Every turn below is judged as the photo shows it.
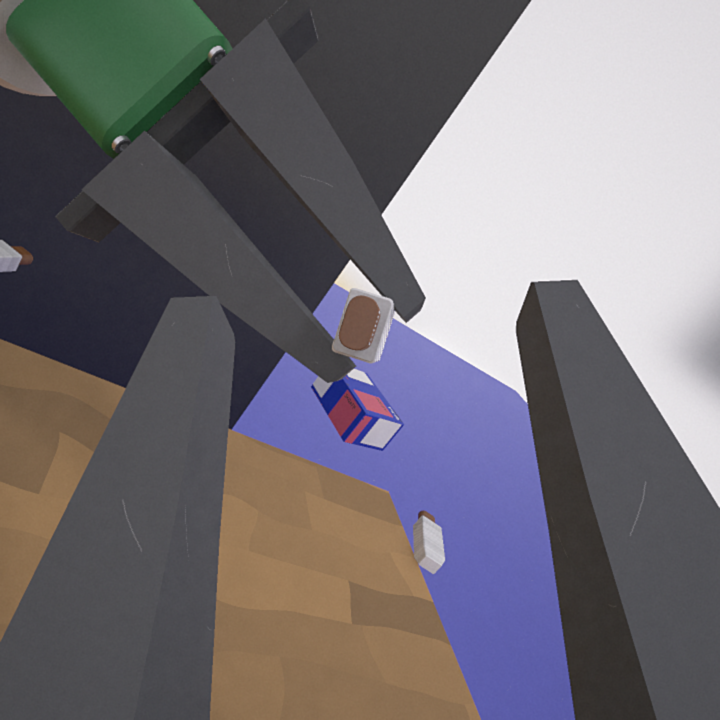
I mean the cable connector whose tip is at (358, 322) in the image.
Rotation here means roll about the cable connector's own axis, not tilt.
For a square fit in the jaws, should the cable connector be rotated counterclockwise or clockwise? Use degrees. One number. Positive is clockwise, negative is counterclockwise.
31

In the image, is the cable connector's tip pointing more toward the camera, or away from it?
toward

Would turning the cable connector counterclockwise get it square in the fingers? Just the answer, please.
no
